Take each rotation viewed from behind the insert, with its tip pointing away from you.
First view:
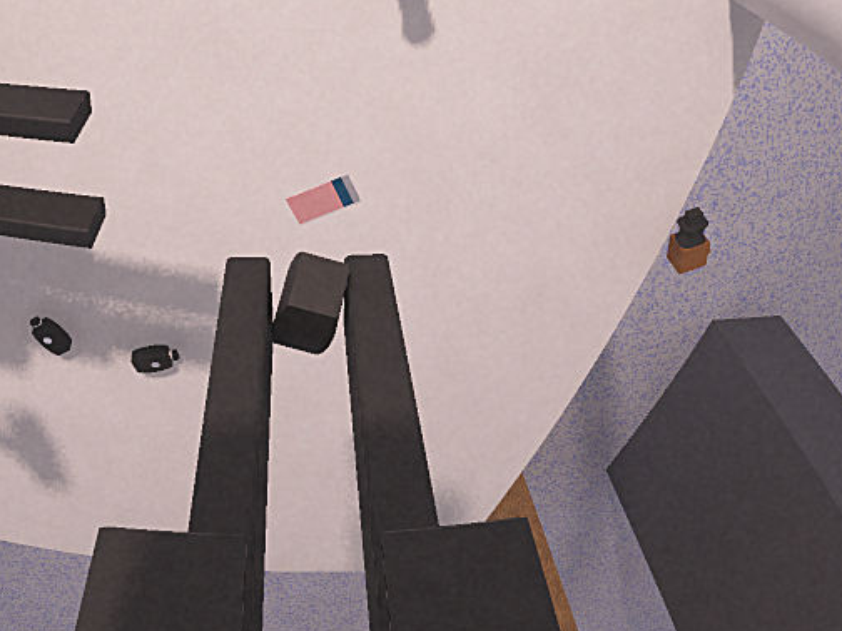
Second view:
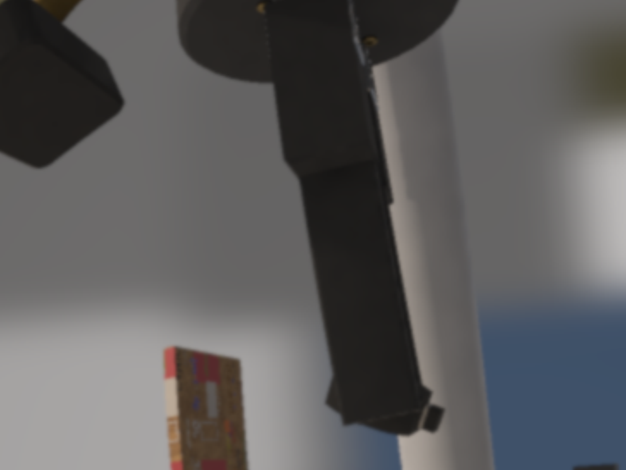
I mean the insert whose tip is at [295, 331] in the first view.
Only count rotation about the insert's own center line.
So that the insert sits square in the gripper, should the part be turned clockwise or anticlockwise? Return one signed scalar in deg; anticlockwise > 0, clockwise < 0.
15
